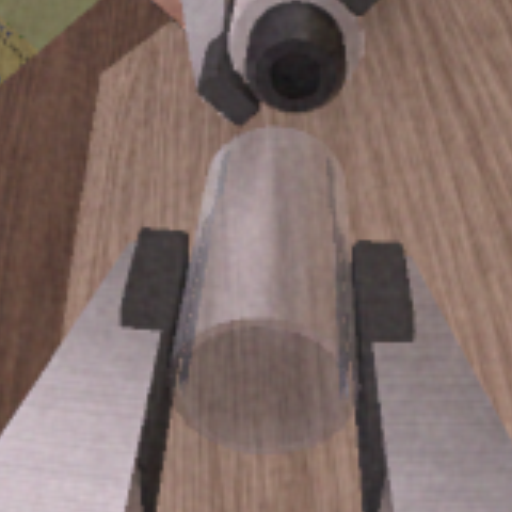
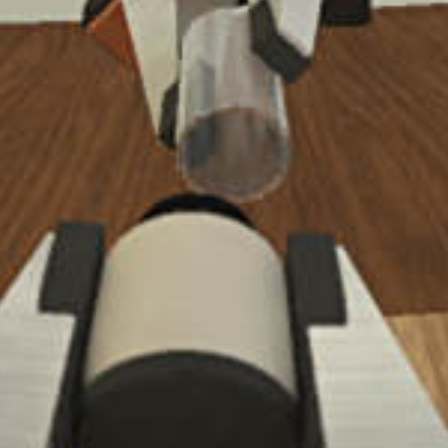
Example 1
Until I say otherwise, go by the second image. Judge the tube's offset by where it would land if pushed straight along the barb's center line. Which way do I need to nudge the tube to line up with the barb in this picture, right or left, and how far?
Left, 6.0 mm
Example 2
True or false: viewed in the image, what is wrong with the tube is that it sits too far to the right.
True
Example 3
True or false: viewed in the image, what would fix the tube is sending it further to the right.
False
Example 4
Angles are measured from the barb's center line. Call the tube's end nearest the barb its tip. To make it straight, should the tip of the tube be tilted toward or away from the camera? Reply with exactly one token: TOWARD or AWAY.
TOWARD
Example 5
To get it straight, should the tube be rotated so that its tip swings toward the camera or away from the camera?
Toward the camera
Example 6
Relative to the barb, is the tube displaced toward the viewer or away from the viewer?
Away from the viewer
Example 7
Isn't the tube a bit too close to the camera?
No
